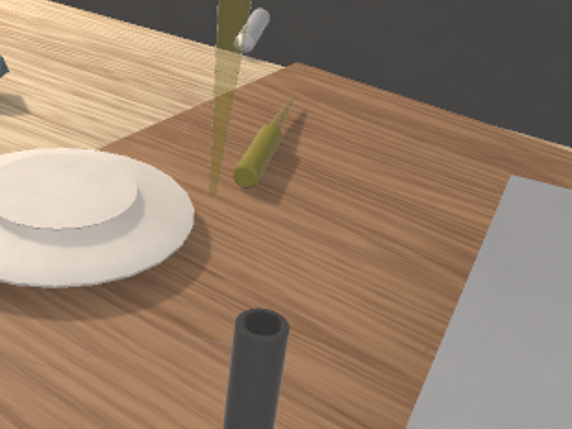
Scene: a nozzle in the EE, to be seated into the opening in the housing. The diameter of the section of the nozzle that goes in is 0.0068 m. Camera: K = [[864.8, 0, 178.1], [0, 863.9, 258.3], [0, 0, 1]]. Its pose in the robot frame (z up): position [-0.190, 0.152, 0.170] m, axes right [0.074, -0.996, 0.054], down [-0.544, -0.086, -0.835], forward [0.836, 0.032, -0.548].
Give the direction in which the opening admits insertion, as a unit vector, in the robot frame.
[0.00, 0.00, -1.00]

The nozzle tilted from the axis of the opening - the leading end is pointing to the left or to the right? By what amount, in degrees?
Left, 1°

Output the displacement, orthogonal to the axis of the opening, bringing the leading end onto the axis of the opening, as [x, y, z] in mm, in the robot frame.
[0.9, -12.1, 0.0]

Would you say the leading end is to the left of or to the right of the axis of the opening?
Left

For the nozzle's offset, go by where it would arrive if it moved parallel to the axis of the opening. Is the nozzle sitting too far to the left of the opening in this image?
Yes
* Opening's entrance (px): (262, 323)
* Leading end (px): (212, 195)
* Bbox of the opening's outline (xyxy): [242, 311, 282, 335]
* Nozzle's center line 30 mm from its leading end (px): (230, 35)
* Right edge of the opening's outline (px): (282, 325)
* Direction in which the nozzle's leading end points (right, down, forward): [-0.08, 0.82, 0.57]
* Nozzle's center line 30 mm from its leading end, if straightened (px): (226, 33)
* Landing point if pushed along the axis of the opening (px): (201, 320)
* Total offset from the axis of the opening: 12.1 mm
